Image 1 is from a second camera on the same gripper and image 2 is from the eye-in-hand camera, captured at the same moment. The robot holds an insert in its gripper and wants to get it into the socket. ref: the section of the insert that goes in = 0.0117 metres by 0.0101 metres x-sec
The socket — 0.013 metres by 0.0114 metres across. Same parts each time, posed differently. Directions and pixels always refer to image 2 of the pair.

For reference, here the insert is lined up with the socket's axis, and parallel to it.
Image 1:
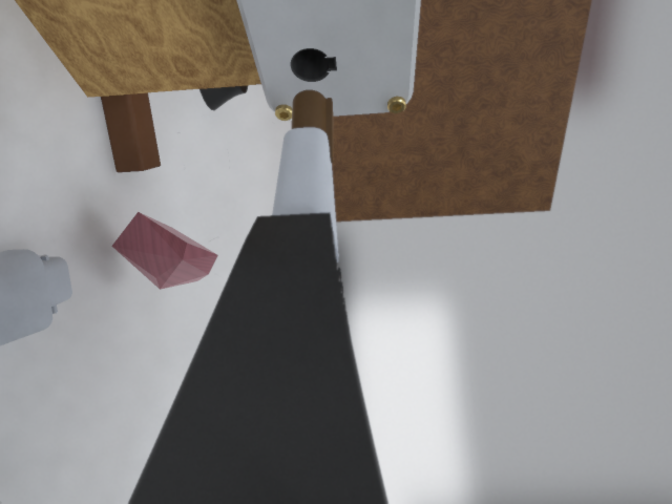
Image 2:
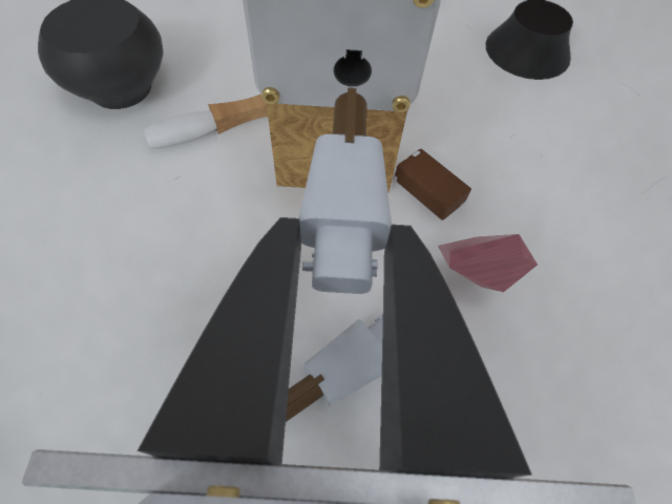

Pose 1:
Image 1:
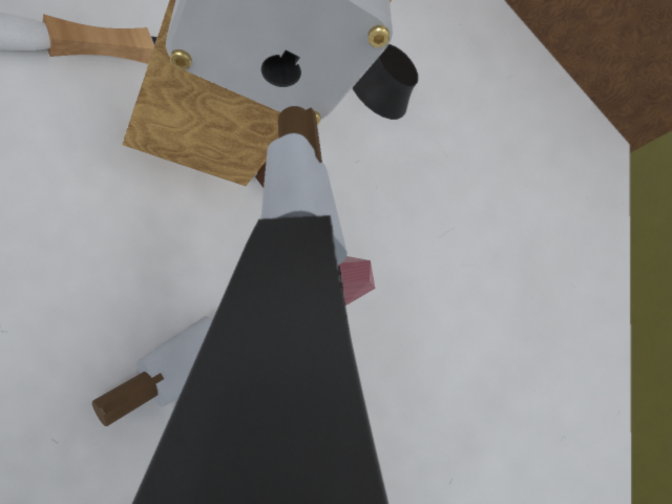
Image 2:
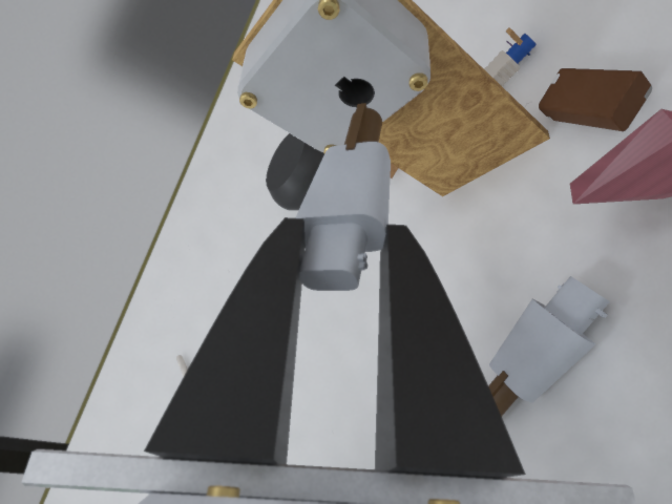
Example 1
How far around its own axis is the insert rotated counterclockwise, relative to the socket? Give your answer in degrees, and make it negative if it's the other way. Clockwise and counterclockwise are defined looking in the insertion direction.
-32
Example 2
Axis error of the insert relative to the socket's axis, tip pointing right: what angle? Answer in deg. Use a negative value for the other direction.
8
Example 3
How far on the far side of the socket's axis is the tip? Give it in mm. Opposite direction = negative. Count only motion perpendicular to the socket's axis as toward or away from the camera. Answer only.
-4

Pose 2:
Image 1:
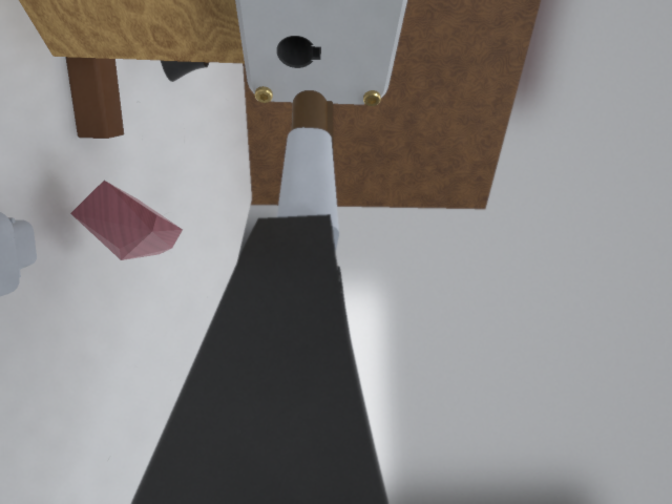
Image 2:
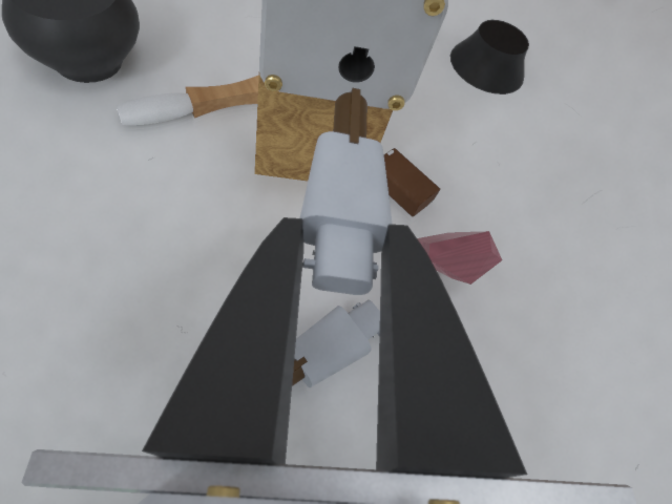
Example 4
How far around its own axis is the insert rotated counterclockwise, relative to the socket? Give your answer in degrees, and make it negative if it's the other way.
-2
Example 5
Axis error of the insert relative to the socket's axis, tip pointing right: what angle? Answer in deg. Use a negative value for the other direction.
2
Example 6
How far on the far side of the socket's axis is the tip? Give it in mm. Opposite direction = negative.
-5

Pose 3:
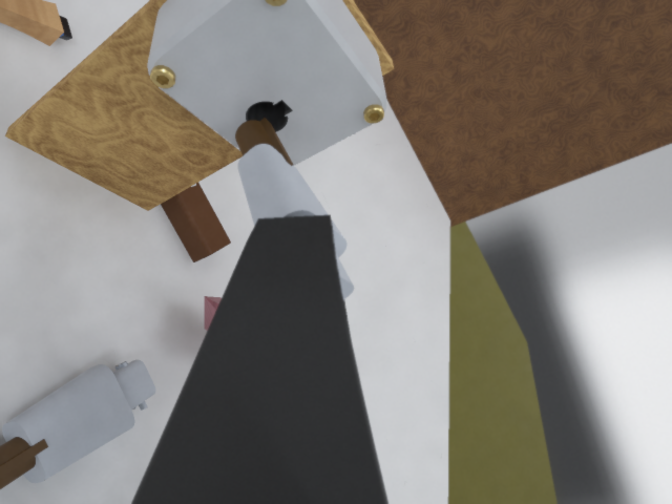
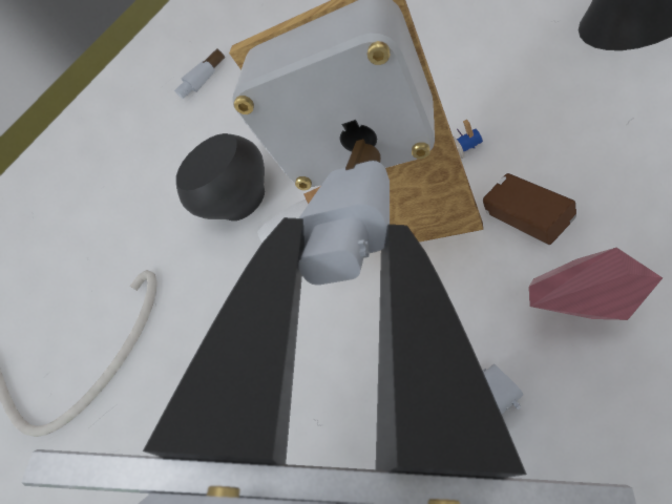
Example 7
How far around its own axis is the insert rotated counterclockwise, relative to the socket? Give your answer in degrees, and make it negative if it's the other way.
-2
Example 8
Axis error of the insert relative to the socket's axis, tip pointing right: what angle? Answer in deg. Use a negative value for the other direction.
7
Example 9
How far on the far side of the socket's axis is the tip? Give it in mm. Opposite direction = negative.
6

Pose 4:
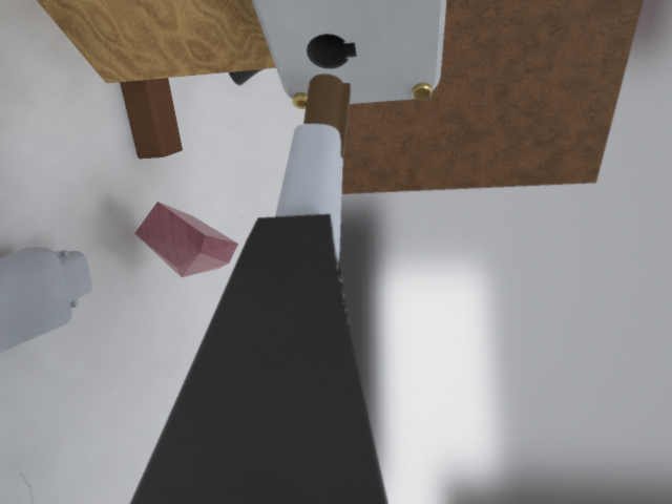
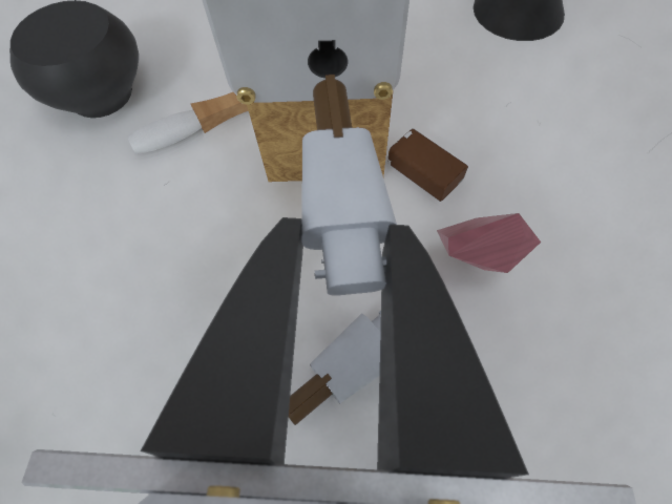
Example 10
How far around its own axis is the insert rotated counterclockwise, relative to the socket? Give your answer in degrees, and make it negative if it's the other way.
-4
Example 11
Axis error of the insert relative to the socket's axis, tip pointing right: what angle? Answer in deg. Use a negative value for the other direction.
-5
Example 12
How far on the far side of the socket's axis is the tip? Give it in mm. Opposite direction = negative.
0

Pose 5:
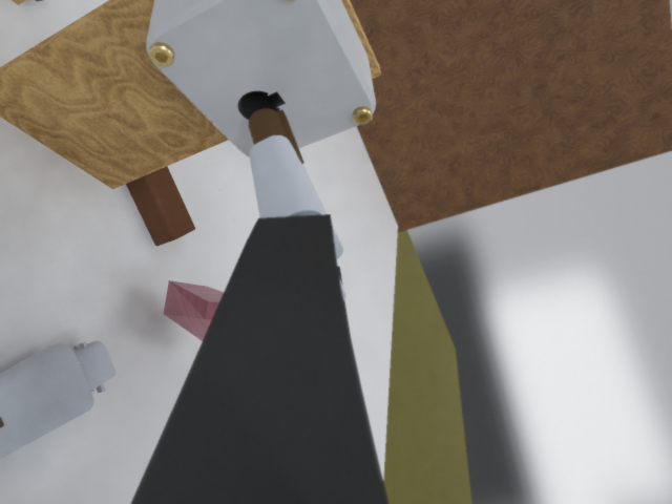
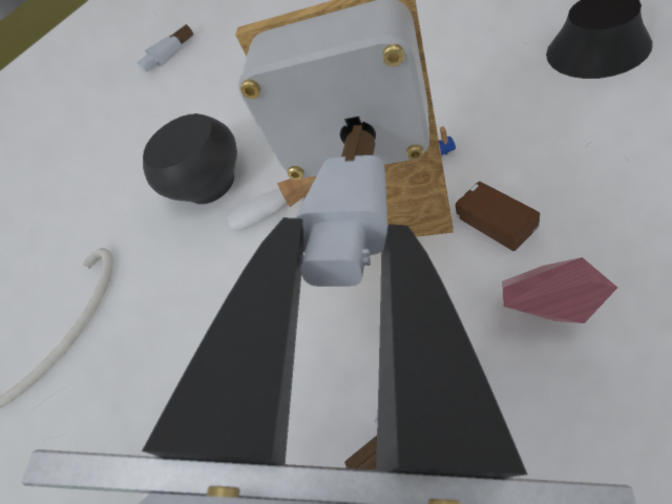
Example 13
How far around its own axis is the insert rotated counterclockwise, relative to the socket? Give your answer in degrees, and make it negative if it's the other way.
-7
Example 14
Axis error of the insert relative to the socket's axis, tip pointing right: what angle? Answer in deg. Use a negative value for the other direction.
4
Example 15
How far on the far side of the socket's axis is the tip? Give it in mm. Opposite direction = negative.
-1
